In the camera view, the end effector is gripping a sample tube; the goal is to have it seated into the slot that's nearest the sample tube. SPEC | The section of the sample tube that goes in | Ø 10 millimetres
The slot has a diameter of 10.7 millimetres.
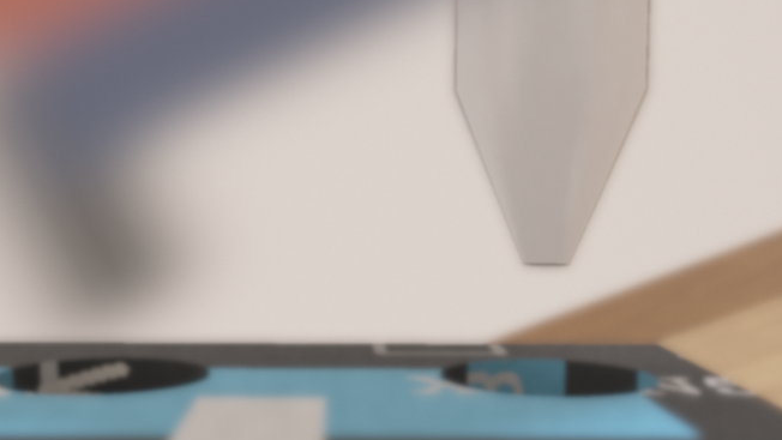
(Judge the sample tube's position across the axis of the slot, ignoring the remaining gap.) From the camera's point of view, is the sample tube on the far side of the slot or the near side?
The far side

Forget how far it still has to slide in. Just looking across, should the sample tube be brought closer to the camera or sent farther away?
closer
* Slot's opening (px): [547, 376]
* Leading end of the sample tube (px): [546, 265]
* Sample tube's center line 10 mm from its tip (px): [549, 71]
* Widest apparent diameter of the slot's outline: 220 px
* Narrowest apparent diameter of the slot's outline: 38 px
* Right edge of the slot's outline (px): [659, 380]
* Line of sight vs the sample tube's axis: 85.6°
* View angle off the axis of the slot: 80.0°
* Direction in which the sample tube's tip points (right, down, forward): [0.00, 1.00, 0.08]
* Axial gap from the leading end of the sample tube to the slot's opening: 5.3 mm
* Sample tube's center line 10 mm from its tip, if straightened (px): [550, 71]
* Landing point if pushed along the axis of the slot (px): [544, 364]
